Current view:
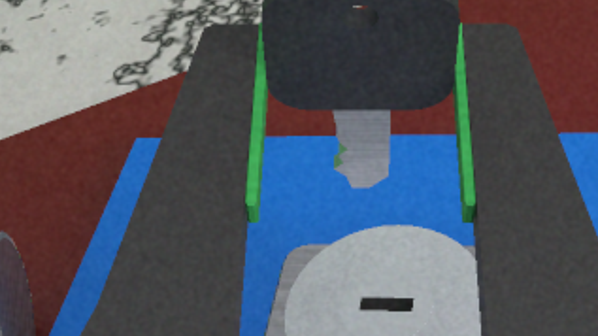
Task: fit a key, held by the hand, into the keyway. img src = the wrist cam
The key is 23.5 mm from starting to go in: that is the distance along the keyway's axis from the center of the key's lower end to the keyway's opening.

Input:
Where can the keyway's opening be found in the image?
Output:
[386, 304]
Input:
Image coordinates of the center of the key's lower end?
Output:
[360, 181]
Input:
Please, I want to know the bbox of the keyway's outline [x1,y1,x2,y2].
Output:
[359, 297, 413, 311]
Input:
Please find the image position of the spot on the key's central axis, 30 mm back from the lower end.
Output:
[360, 40]
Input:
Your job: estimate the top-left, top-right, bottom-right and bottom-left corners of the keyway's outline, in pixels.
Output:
[361, 297], [413, 298], [412, 311], [359, 310]
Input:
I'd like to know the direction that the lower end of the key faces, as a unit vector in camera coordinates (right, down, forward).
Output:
[0.00, 0.70, 0.71]
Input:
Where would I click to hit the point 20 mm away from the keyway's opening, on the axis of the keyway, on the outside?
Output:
[365, 204]
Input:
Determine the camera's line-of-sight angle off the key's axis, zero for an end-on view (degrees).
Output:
31°
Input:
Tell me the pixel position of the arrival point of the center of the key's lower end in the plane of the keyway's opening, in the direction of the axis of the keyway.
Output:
[385, 300]
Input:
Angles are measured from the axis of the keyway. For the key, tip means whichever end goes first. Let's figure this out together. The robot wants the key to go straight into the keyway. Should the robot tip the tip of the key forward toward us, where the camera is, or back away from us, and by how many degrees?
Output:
Forward toward us, 15 degrees.
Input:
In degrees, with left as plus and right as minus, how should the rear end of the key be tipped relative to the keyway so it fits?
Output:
+6°
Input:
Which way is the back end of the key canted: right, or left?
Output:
It's canted right.
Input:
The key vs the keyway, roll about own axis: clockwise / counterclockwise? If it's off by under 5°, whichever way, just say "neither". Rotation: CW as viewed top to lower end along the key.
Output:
counterclockwise
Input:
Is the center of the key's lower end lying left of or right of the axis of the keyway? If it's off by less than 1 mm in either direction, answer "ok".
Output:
ok
